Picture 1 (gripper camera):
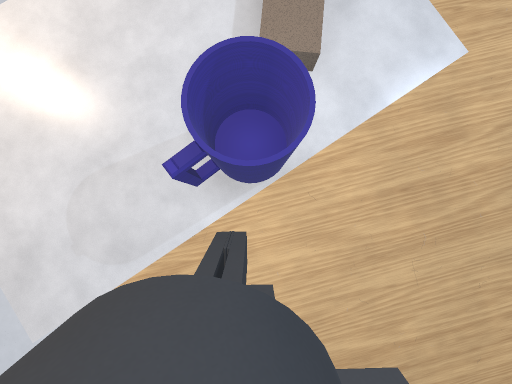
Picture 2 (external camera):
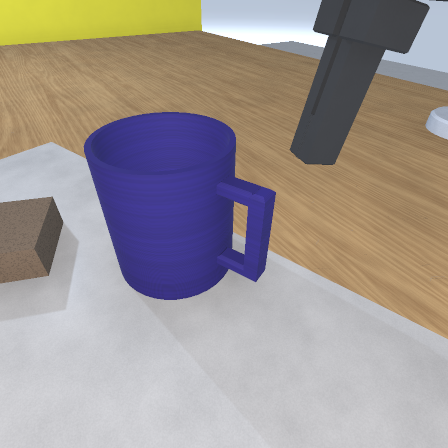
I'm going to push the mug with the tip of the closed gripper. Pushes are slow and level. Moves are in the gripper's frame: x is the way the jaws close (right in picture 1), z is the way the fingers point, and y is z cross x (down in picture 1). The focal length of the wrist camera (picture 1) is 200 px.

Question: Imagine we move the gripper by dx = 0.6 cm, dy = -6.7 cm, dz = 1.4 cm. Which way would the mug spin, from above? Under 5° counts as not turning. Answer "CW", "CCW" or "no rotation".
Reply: no rotation

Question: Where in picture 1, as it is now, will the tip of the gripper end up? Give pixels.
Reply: (239, 148)

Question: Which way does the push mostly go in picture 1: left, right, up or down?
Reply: up

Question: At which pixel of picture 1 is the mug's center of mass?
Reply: (244, 135)

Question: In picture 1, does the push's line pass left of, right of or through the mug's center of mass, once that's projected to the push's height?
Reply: Through it
